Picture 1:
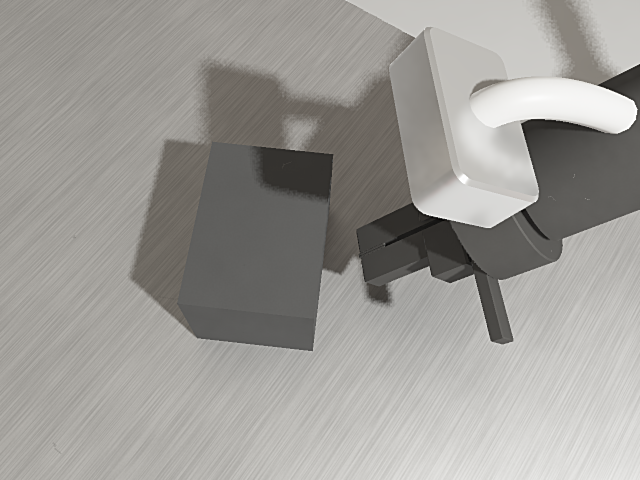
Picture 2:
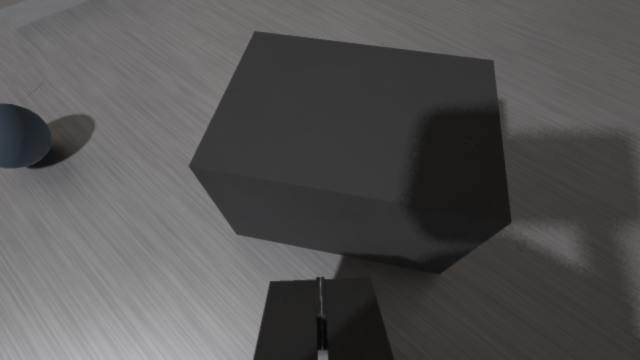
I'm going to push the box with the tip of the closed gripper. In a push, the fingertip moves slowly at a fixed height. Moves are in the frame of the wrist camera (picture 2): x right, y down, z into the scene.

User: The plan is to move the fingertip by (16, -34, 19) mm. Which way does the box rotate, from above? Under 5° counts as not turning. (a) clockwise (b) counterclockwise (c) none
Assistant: b

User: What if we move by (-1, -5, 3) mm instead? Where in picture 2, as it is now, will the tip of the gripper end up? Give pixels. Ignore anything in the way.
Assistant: (316, 274)
